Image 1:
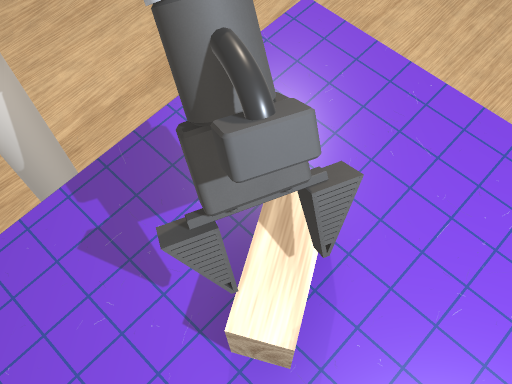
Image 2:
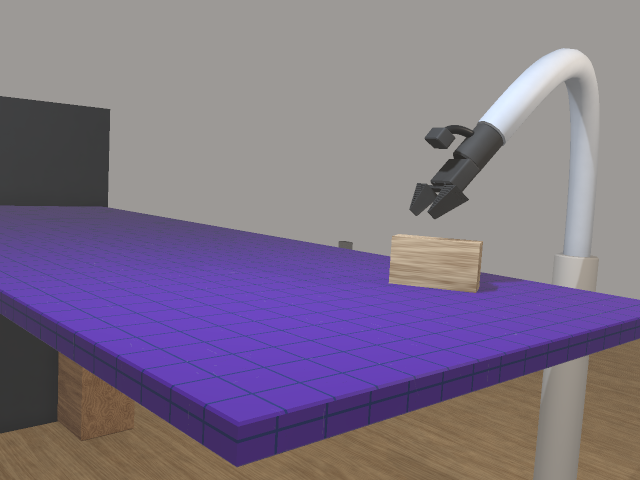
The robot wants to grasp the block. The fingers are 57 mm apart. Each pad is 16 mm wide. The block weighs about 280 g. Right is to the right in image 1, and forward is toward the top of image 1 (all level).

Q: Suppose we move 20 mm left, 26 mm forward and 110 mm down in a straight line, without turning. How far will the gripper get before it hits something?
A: About 33 mm
